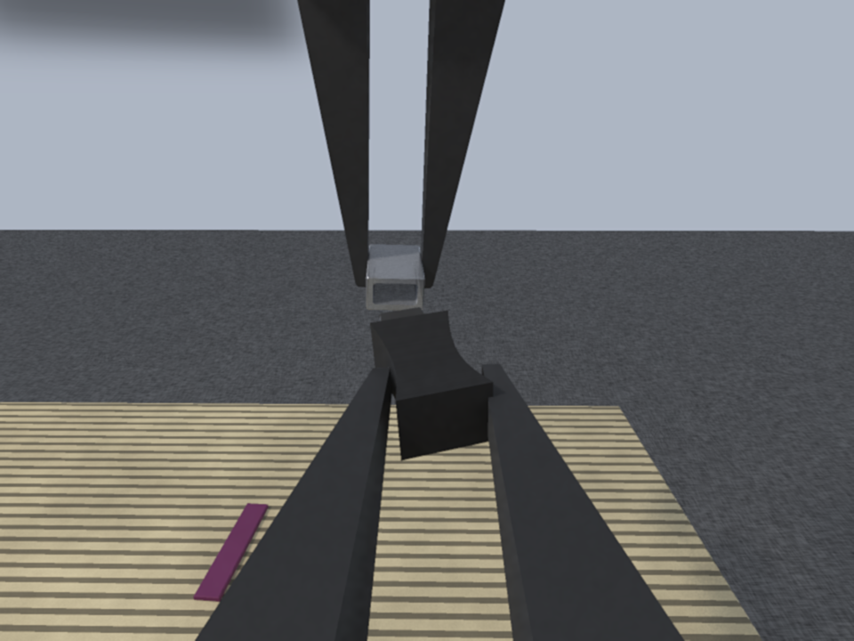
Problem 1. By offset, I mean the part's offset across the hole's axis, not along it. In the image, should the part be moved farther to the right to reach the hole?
No
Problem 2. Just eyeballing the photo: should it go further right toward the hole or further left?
It should go further left.
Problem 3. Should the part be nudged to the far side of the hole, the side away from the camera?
No
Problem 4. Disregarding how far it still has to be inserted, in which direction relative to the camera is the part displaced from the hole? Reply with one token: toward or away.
away
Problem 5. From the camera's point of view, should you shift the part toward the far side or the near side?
The near side
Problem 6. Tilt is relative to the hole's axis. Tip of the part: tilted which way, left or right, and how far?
10° to the left
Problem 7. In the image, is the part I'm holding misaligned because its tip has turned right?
No
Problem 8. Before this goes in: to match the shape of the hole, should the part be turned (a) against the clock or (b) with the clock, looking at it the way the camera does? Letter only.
b
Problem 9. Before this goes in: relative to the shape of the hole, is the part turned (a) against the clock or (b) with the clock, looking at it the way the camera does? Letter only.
a
